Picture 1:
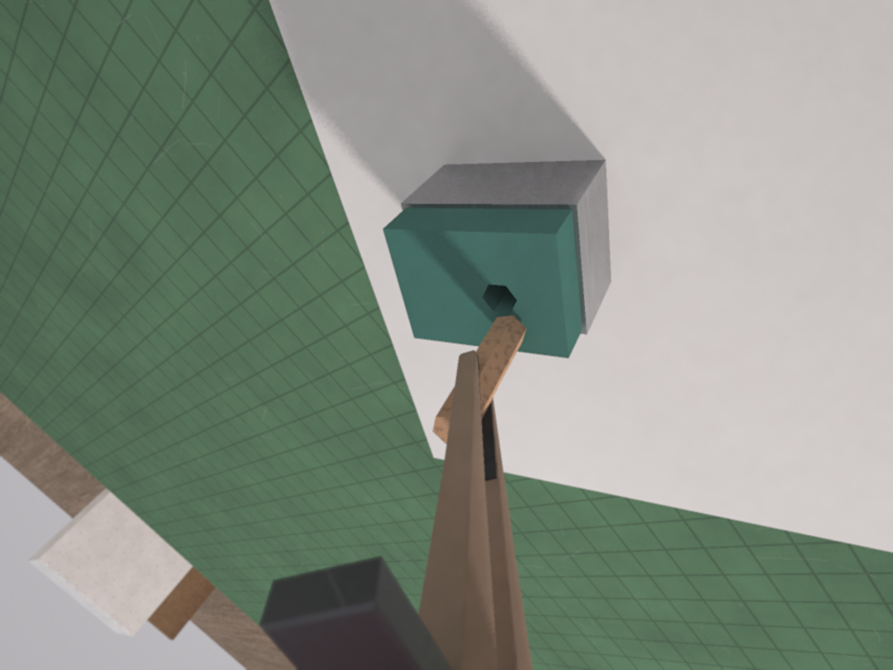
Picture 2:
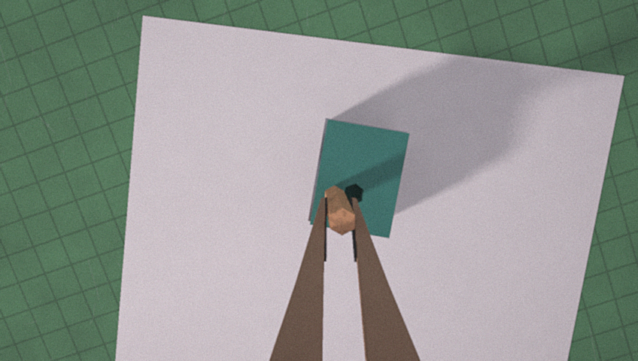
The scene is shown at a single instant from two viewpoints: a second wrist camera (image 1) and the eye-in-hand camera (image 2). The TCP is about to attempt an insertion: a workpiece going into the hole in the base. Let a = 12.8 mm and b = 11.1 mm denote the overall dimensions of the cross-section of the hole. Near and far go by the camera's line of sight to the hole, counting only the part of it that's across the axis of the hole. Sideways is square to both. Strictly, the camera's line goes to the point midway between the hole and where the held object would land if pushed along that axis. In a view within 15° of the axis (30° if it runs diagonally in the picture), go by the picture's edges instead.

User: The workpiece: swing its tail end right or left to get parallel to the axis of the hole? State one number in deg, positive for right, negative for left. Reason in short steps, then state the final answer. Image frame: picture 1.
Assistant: Tip at (509, 329)
20 mm back along its center line: (490, 363)
If it were straight, that would be at (487, 365)
The difference has a component of 1.2 px right
At about 3.12 px/mm, that's 1.2 / 3.12 = 0.4 mm
Its tail end leans asin(0.4 / 20) = 1° that way, so its tip points left
=> -1

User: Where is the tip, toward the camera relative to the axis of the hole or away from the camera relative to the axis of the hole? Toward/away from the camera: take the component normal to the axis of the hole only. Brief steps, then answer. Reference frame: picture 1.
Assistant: Tip at (509, 329), hole at (499, 298)
Gap along the axis ≈ 2.0 mm
Pushed straight in, it lands at (511, 326)
Its miss has a component of 16.7 px away from the camera
Scale that way ≈ 2.17 px/mm
Offset = 16.7 / 2.17 = 7.7 mm
=> away

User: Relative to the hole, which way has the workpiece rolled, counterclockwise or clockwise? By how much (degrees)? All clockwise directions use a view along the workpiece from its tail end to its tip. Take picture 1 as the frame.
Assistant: counterclockwise, 9°

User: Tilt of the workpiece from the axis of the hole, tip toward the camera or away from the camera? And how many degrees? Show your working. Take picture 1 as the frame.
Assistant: If it were straight, the workpiece would be seen about 43° from end-on
It's seen about 38° from end-on
Its tail end leans 43 - 38 = 5° toward the camera, so its tip points away from the camera
=> away, 5°

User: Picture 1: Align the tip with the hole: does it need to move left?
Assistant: yes

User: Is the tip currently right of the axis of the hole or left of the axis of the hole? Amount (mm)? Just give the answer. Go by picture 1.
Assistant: right, 8.6 mm

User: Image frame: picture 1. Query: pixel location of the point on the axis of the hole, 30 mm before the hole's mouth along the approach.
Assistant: (462, 352)

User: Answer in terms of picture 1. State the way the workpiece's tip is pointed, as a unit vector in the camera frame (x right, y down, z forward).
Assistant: [0.39, -0.54, 0.74]

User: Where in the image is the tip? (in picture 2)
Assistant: (334, 195)

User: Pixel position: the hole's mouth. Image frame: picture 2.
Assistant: (353, 194)

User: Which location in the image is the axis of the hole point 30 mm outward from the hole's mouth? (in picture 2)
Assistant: (358, 202)

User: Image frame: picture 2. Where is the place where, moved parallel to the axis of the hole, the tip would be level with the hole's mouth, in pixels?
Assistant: (334, 195)
